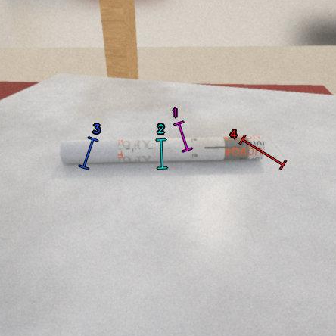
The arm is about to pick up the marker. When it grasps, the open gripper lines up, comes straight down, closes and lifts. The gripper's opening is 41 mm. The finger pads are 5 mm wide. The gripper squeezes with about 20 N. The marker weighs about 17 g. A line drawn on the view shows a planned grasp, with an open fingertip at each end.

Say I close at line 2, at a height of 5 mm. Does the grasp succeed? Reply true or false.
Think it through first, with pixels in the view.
Open fingertips: [162, 167] and [161, 139]
Way in: clear.
The fingers overlap it by 11 mm from their tips.
Width at the pads: 15 mm
Once gripped, the pads press on it head-on.
Weight: about 17 g
Center of mass: [160, 149], 1 mm horizontally from the middle of where it's gripped
The pads can hold that.
Answer: true
